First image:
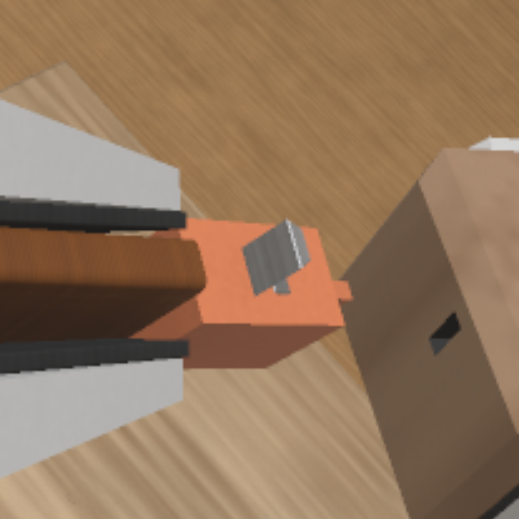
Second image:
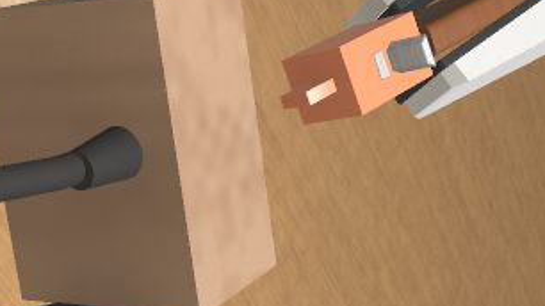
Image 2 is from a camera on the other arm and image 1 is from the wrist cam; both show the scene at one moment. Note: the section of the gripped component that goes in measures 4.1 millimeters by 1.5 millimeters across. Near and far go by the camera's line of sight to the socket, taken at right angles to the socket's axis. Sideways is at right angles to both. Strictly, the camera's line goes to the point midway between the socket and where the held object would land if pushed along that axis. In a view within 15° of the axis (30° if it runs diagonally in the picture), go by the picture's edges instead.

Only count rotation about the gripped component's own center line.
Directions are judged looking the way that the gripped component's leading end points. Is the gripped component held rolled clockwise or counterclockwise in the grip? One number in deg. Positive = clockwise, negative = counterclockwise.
-22
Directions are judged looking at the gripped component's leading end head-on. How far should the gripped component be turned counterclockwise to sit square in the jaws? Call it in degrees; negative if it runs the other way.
22
